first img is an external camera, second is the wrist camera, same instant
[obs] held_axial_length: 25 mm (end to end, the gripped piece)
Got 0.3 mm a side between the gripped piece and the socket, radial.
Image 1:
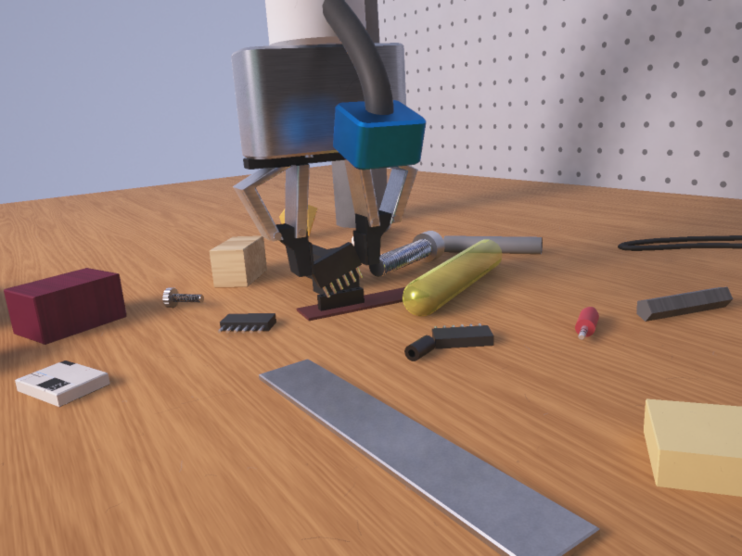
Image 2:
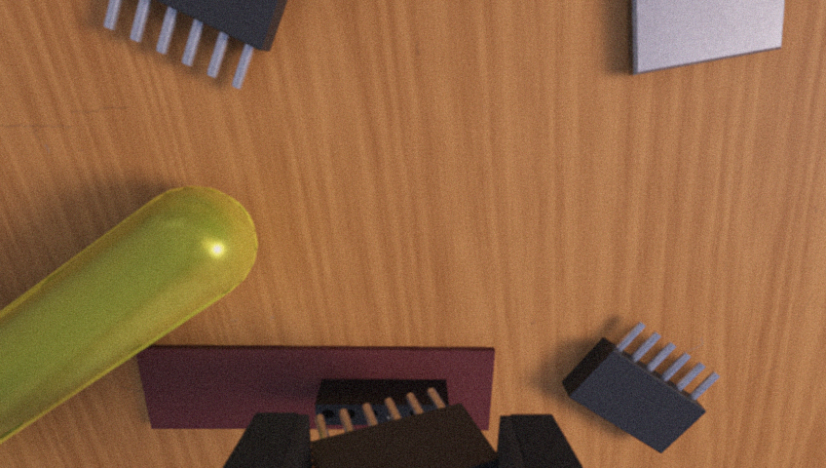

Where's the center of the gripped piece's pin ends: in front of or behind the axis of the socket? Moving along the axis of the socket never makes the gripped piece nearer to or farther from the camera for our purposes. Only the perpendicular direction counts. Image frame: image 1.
in front
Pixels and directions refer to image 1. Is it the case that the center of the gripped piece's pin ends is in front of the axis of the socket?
yes
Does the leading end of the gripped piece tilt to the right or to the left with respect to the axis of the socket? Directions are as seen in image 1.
right
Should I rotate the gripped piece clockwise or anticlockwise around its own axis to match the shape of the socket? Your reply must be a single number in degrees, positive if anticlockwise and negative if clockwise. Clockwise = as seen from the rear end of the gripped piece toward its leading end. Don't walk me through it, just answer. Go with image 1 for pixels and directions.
0
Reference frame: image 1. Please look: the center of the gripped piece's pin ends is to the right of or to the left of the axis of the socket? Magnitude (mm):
3 mm right
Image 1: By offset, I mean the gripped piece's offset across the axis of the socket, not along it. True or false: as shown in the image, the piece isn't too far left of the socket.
True
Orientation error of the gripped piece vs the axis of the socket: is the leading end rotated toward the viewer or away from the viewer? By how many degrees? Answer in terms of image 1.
7° away
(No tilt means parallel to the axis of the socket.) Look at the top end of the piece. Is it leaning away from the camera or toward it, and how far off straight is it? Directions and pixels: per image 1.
Toward the camera, 7 degrees
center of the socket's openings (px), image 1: (340, 291)
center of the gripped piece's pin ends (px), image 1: (345, 287)
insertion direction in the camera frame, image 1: [0.07, 0.96, 0.27]
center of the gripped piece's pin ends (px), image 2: (377, 404)
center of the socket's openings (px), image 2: (382, 415)
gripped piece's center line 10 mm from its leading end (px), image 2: (392, 436)
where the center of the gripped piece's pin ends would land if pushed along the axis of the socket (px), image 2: (378, 389)
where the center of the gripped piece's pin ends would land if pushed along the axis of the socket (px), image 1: (345, 294)
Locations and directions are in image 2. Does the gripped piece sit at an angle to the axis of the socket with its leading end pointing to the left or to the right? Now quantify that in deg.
20° left
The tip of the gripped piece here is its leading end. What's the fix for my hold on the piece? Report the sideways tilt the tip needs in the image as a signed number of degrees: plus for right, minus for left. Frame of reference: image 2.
20°
